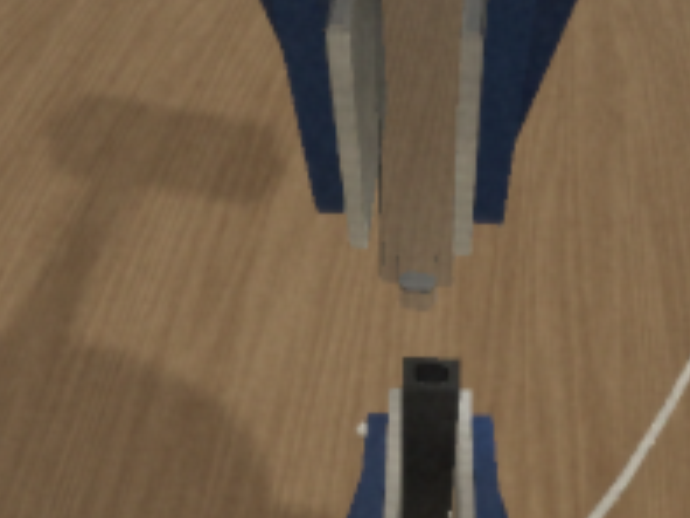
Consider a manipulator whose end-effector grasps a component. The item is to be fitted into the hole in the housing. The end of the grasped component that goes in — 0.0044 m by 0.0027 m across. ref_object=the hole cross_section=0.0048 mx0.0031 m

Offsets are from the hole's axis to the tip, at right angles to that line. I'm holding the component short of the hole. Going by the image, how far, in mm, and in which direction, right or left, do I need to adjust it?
2.1 mm, right

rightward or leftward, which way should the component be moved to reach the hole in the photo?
rightward
